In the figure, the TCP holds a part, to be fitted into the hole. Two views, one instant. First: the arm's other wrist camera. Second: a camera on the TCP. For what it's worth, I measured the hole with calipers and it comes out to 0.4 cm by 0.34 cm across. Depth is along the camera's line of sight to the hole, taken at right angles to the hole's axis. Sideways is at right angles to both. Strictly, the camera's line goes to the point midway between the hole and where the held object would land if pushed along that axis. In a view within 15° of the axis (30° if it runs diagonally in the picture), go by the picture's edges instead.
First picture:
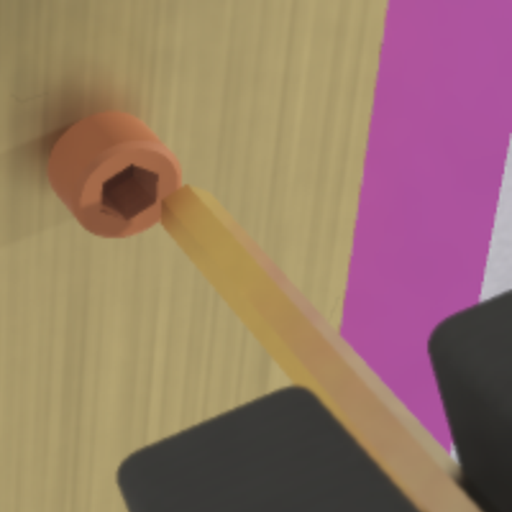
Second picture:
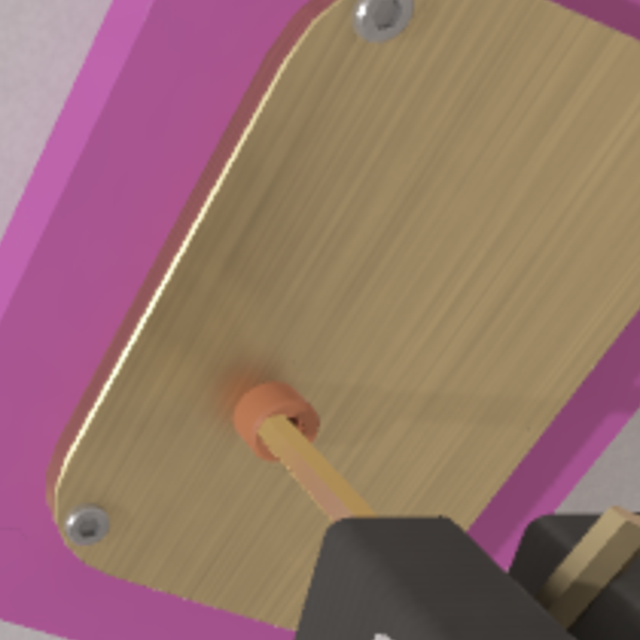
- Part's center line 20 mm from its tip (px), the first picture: (324, 367)
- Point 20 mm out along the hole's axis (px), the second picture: (378, 535)

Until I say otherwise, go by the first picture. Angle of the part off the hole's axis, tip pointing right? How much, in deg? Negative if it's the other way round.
0.9
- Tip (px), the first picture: (183, 206)

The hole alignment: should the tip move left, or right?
Left

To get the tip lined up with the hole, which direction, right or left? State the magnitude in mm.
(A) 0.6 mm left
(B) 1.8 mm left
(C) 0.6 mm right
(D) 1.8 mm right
B
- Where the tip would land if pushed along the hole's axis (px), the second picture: (266, 420)
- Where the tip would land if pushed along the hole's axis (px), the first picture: (172, 194)
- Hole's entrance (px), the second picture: (286, 433)

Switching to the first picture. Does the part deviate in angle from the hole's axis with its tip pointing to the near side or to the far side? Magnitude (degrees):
Far side, 1.5°

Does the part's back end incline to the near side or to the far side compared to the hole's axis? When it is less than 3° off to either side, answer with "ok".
ok
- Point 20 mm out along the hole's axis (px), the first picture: (269, 351)

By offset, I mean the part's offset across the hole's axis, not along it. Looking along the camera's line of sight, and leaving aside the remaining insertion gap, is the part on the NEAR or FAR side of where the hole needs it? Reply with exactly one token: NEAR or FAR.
FAR

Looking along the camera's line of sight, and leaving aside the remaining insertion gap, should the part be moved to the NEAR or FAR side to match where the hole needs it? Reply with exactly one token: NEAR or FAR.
NEAR
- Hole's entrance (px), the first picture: (129, 192)
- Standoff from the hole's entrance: 1.8 mm
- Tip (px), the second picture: (273, 428)
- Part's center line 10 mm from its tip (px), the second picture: (318, 478)
